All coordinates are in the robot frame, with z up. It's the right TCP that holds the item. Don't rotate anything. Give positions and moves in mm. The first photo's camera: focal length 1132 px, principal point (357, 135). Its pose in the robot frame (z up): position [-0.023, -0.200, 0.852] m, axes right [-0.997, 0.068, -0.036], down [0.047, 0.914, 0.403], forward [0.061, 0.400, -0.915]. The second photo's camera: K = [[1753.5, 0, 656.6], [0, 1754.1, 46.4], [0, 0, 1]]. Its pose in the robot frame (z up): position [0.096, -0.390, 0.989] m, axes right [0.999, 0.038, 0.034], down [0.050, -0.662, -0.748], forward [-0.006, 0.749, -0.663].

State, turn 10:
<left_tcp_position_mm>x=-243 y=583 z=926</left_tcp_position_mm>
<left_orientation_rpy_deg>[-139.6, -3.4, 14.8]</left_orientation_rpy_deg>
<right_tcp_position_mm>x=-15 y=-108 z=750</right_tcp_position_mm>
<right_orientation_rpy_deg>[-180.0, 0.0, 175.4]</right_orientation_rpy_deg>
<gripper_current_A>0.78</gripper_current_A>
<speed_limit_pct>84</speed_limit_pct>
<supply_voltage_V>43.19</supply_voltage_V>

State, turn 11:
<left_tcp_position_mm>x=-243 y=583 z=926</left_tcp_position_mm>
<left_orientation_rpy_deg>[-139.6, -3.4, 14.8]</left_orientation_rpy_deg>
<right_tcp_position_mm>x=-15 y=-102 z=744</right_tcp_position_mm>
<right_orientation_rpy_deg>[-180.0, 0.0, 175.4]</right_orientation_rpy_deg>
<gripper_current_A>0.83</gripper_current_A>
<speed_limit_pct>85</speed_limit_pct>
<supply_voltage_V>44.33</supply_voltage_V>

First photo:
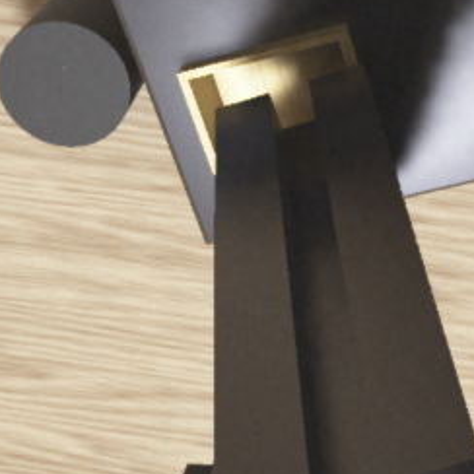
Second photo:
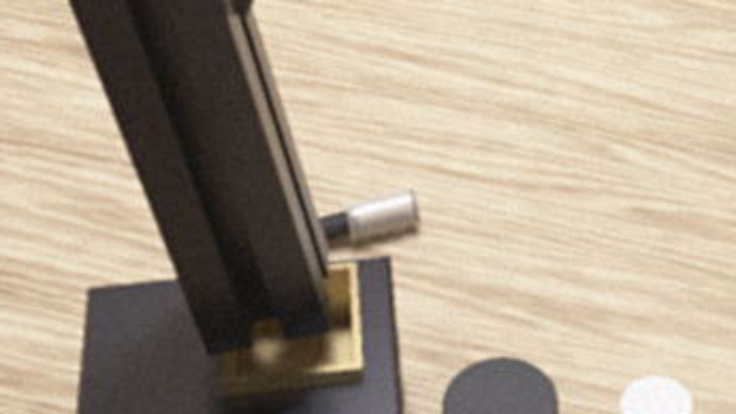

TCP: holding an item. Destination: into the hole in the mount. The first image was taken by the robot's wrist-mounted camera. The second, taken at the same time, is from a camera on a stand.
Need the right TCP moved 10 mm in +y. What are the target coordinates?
x=-15 y=-92 z=744
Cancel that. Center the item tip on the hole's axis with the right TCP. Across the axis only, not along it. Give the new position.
x=-10 y=-105 z=744
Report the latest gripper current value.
0.83 A
